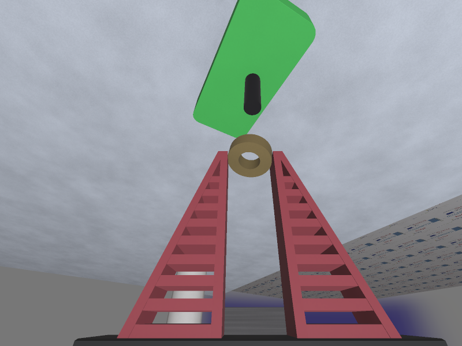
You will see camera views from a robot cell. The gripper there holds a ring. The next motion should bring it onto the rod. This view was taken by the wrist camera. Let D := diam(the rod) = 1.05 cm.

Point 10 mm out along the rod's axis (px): (252, 118)
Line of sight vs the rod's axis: 33.7°
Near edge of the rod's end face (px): (252, 99)
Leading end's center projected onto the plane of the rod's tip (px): (251, 121)
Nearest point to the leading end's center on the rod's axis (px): (252, 138)

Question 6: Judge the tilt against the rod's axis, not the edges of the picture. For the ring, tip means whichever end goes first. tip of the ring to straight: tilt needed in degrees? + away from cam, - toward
-9.2°
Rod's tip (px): (252, 107)
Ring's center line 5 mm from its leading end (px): (249, 157)
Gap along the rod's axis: 2.72 cm
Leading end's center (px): (250, 152)

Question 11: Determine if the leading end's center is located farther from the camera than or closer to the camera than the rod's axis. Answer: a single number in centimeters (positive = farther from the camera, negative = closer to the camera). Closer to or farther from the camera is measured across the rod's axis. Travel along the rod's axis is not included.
0.98

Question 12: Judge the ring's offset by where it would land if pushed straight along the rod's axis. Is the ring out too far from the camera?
Yes
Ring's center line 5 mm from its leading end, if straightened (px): (250, 158)
